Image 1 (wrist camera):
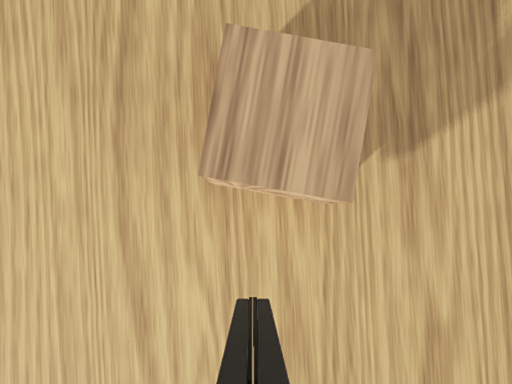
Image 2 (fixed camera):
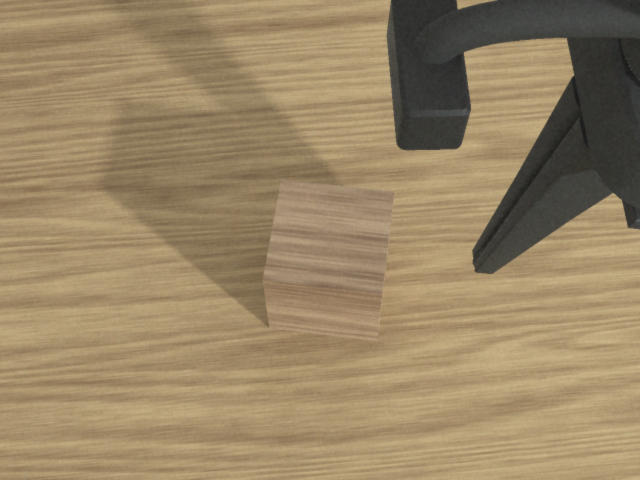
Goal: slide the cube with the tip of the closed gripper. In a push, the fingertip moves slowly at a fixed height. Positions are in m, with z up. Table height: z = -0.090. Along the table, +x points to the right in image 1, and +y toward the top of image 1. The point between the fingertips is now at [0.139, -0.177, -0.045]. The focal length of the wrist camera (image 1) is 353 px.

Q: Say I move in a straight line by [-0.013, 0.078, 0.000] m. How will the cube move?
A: It slides, and turns clockwise by about 40° (seen from above).

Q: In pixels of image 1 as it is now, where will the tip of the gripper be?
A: [220, 107]
